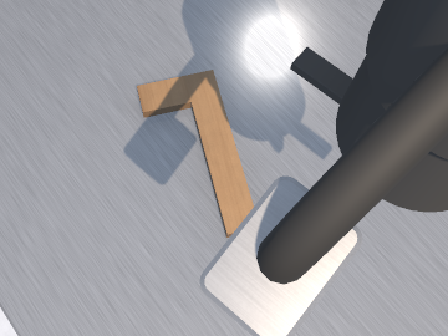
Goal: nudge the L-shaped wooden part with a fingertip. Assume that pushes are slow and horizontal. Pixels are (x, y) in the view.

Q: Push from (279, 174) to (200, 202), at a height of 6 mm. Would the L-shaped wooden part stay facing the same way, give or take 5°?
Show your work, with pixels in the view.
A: In the view, it goes mostly left.
The center of mass is at (206, 136).
The push's line passes below the center of mass.
Pushing left, below the center of mass, turns it clockwise.
Answer: No.
